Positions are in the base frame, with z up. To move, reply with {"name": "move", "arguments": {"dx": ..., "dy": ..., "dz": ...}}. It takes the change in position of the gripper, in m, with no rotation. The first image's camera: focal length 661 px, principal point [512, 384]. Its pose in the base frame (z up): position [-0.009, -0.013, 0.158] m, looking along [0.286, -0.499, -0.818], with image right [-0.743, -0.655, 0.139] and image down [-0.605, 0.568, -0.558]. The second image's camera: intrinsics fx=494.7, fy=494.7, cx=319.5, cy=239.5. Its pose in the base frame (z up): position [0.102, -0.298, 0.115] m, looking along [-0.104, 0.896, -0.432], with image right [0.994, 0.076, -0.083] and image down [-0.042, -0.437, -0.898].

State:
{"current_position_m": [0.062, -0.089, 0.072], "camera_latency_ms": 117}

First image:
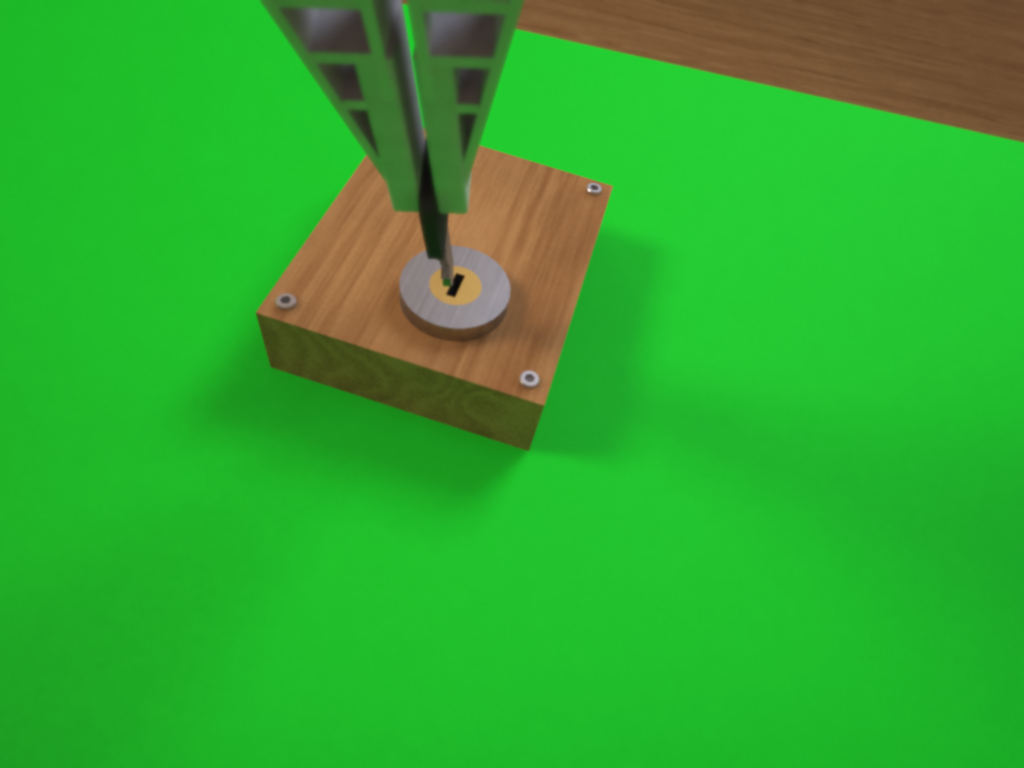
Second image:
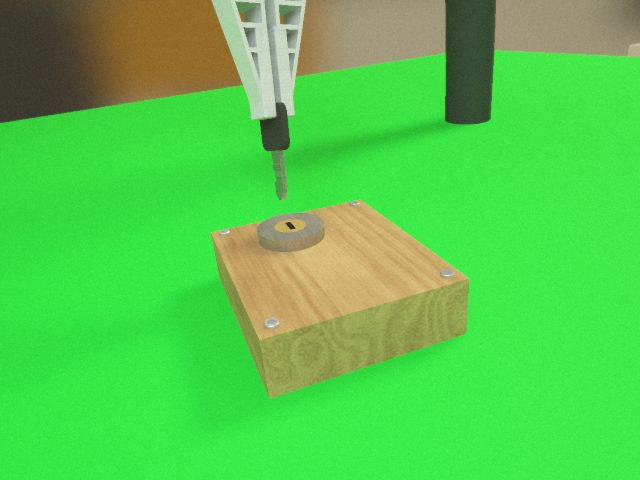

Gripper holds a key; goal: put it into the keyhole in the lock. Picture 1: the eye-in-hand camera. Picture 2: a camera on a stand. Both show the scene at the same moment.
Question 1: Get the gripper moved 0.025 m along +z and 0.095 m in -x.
{"name": "move", "arguments": {"dx": -0.095, "dy": 0.000, "dz": 0.025}}
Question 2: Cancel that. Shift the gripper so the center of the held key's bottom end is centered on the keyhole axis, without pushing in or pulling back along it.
{"name": "move", "arguments": {"dx": 0.004, "dy": -0.007, "dz": 0.000}}
